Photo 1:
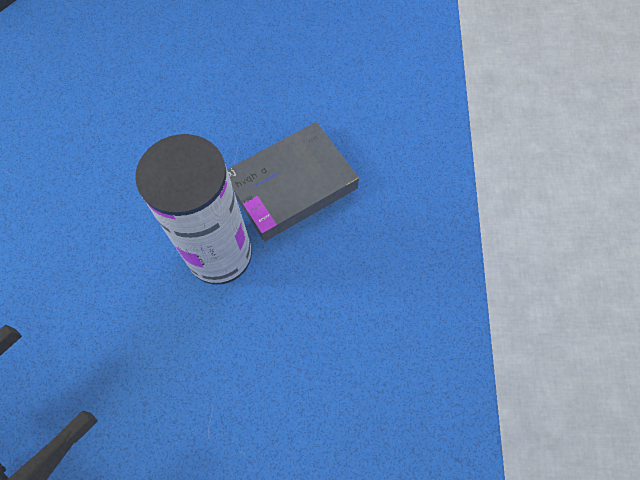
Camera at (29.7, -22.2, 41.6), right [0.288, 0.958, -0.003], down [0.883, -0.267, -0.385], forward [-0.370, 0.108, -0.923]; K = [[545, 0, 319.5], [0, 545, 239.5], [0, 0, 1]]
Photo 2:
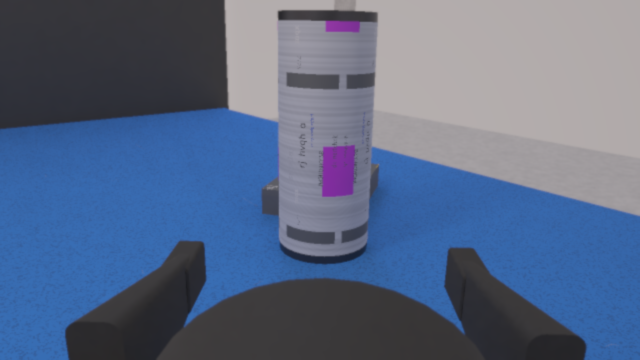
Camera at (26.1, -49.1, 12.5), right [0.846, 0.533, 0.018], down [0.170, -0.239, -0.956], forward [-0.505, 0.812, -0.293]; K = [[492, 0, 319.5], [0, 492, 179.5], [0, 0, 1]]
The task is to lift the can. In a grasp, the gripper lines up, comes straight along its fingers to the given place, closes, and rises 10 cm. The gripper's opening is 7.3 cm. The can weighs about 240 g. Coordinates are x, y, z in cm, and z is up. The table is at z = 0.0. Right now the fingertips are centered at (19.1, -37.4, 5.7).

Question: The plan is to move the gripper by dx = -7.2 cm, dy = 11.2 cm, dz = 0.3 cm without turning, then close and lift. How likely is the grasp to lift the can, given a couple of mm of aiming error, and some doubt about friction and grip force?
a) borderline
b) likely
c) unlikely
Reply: b
